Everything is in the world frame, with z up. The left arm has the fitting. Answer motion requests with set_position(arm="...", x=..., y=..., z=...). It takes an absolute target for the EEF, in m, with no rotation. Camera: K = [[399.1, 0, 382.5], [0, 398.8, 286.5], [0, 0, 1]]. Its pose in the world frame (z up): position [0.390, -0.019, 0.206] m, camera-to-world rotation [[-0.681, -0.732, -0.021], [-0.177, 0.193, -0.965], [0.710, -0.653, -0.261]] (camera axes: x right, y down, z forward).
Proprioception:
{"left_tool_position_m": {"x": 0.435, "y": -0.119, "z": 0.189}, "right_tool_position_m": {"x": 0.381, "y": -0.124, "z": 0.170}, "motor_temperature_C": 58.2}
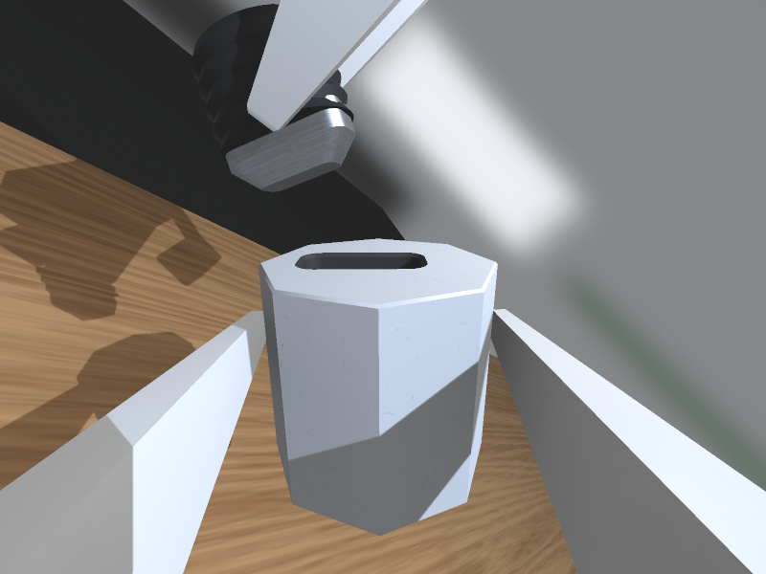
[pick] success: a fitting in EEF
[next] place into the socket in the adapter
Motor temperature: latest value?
58.2 C
